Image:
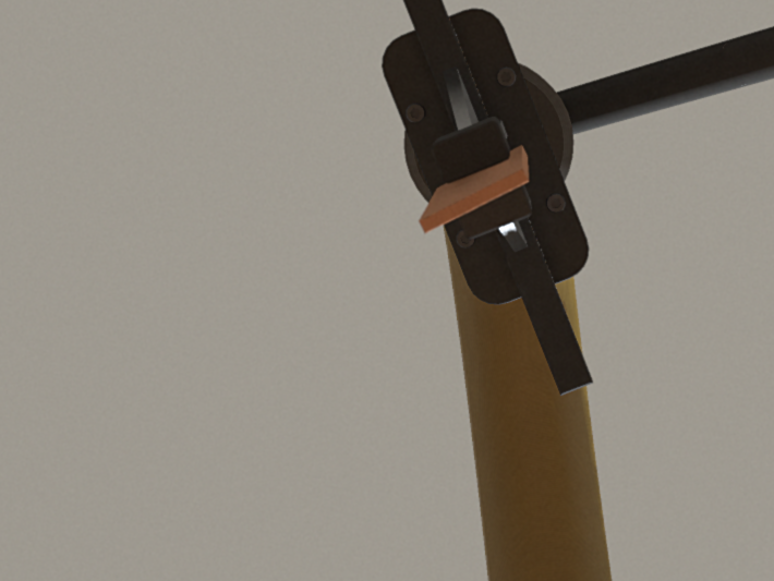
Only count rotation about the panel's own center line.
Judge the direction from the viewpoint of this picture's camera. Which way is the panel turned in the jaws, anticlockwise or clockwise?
Anticlockwise

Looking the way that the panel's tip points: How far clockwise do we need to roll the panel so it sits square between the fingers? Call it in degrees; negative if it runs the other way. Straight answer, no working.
-5

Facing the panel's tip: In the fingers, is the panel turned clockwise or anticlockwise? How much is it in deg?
Anticlockwise, 5°
